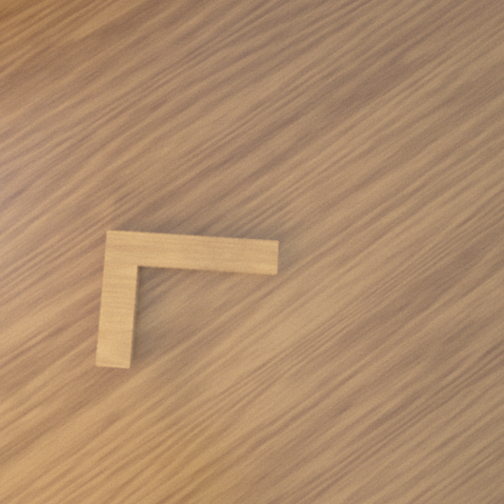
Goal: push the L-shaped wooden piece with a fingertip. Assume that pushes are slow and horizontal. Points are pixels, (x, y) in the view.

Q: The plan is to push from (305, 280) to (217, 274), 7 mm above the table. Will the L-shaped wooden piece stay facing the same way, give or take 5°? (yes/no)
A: yes
